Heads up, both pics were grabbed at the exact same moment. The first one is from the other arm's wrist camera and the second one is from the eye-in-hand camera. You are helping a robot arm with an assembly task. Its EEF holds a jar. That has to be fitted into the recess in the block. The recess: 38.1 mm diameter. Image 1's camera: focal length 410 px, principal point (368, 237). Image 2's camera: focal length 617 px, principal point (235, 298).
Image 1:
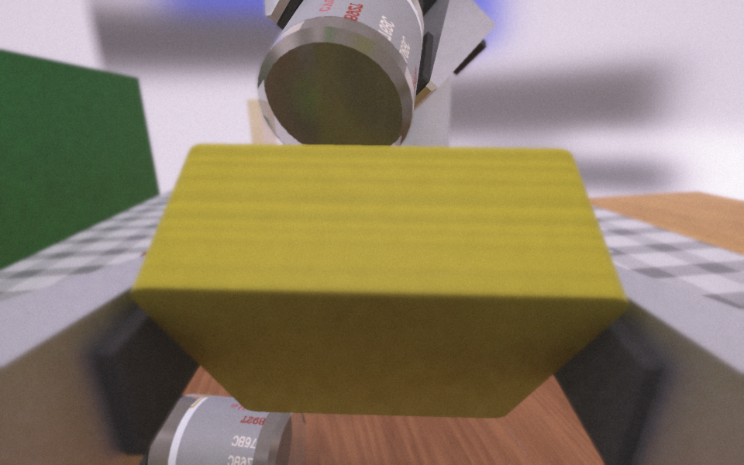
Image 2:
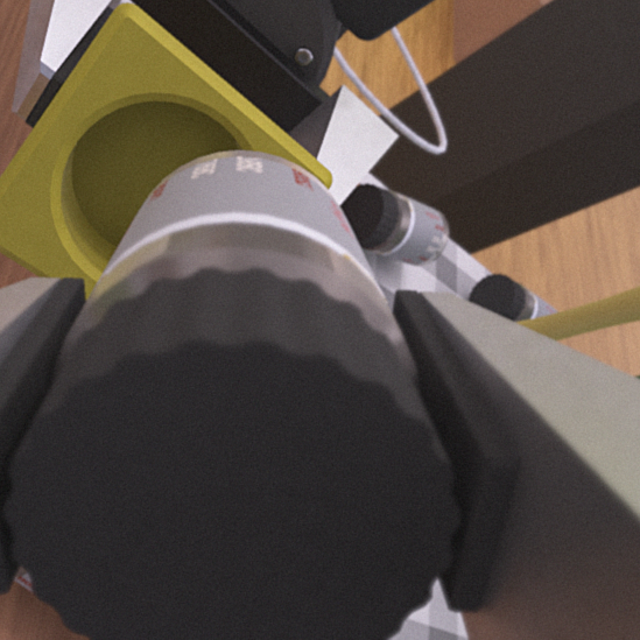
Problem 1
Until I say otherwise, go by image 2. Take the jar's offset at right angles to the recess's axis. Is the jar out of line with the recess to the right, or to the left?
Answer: right
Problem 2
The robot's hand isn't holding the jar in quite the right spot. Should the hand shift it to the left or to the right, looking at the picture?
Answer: It should shift it to the left.
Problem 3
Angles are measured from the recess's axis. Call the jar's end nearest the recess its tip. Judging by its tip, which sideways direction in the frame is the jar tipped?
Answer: Right
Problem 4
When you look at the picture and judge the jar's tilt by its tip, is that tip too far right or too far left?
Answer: The tip is too far right.
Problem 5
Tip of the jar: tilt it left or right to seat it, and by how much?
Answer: Left by 8.5°
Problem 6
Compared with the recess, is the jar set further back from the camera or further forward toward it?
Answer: Further back
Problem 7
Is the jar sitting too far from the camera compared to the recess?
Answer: Yes
